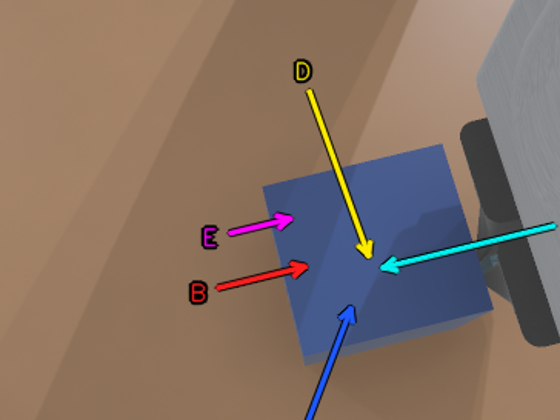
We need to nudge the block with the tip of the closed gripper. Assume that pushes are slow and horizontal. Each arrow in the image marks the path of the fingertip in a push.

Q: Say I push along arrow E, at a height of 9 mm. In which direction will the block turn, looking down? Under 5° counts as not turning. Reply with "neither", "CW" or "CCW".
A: CW
